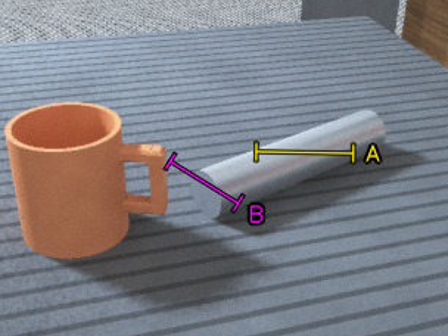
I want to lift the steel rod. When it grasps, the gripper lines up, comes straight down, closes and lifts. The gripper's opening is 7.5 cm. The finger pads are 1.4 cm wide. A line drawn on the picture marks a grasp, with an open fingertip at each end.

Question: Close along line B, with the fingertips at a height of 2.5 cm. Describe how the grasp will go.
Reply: It slips out of the fingers as they lift.
